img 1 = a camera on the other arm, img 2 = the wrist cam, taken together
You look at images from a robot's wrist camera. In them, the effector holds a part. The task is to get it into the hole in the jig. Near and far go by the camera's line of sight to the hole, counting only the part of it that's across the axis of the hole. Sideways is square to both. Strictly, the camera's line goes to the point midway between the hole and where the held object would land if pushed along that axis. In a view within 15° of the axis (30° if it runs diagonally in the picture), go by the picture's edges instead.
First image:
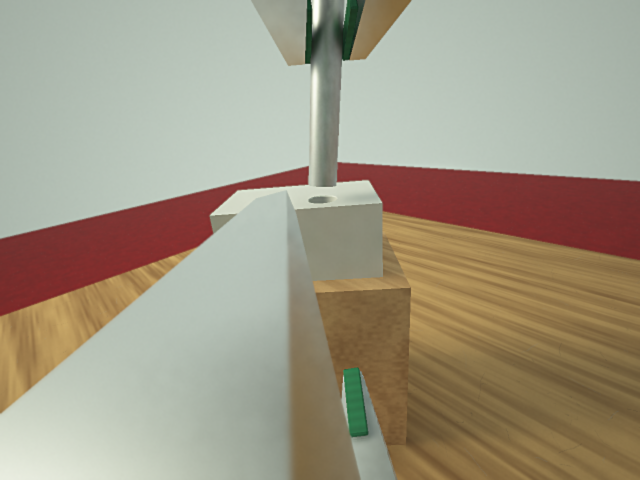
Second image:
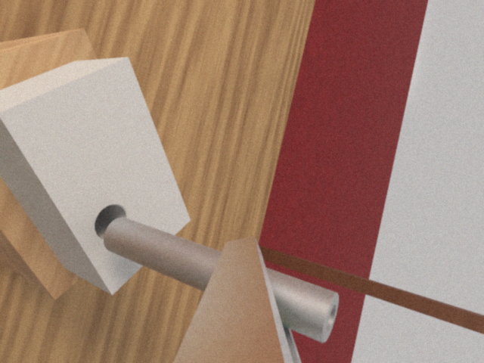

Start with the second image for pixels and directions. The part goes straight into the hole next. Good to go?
No. Swing the part's tail end 7° to the near side, pivoting on its tip. Move the part 2.7 mm toward the top of the picture and 1.1 mm to the far side. Then push it straight in.
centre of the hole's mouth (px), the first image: (322, 199)
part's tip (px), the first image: (322, 185)
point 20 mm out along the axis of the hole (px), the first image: (318, 151)
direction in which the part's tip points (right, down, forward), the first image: [-0.02, 0.95, 0.30]
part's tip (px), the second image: (118, 234)
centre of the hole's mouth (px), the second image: (112, 222)
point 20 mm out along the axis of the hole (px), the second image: (151, 237)
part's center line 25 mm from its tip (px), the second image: (179, 258)
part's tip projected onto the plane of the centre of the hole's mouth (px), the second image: (106, 229)
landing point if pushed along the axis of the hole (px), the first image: (323, 200)
